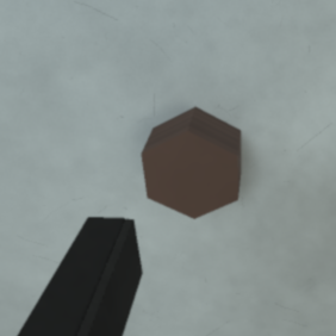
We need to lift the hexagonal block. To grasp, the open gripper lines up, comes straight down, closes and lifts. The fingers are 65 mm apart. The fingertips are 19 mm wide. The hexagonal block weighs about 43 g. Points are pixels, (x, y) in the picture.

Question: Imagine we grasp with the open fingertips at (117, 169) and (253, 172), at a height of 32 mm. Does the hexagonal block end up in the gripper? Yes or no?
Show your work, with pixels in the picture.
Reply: Way in: clear.
Between the pads: nothing. They close 6 mm short of it.
Answer: No
